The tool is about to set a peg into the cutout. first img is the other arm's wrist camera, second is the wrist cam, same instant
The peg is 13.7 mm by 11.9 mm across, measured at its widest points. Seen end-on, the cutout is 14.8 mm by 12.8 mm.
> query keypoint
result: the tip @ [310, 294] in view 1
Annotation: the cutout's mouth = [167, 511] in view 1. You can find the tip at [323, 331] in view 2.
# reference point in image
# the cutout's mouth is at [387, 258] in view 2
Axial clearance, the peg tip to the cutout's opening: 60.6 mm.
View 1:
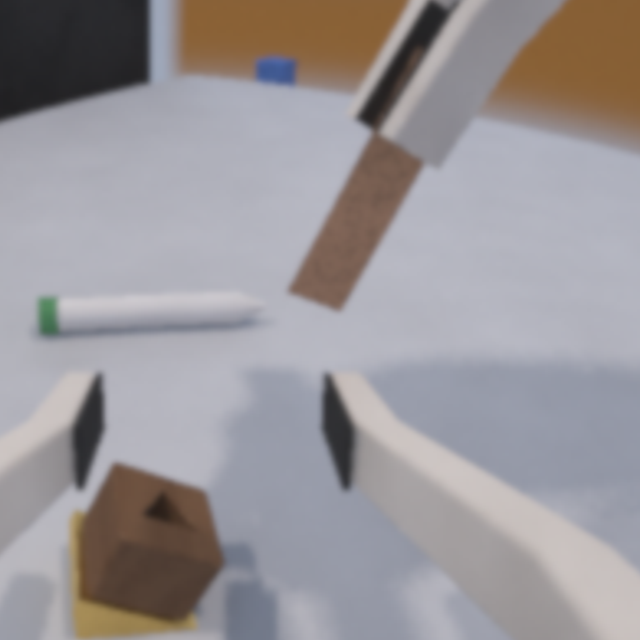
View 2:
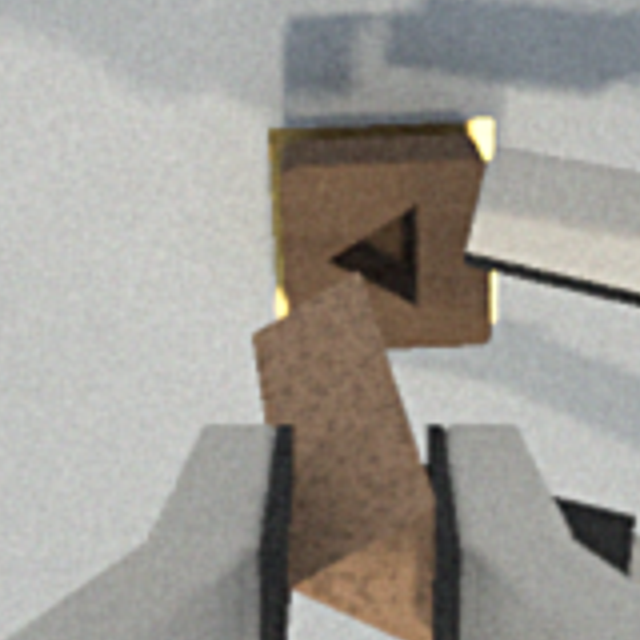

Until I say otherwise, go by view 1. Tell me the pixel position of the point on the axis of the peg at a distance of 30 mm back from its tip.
[373, 177]
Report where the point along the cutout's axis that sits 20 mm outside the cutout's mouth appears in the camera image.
[206, 448]
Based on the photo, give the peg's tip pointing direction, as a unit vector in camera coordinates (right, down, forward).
[-0.40, 0.76, 0.51]
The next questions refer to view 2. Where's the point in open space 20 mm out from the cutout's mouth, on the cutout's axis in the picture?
[393, 293]
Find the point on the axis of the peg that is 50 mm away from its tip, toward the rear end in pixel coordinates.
[374, 534]
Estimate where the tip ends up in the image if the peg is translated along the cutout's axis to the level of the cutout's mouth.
[321, 215]
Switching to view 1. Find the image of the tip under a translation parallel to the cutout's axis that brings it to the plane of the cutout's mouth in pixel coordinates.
[186, 495]
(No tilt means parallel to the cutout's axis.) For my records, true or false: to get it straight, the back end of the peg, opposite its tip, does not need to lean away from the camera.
False
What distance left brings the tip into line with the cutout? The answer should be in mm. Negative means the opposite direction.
+1.9
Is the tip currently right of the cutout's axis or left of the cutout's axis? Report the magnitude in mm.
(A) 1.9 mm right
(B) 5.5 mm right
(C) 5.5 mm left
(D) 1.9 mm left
A
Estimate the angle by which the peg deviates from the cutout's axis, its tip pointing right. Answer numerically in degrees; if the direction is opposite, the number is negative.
+2.4
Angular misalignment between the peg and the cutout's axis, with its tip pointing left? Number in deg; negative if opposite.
-2.4
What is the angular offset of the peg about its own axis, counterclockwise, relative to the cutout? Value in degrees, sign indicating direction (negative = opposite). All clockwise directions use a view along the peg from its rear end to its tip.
-2.0
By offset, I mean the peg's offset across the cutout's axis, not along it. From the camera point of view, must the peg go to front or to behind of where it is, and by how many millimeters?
To front, 11.0 mm
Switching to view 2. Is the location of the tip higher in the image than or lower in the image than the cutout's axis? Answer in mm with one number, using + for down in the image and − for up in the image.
-6.2
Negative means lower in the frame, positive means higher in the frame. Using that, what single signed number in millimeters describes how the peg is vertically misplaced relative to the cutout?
+6.2 mm
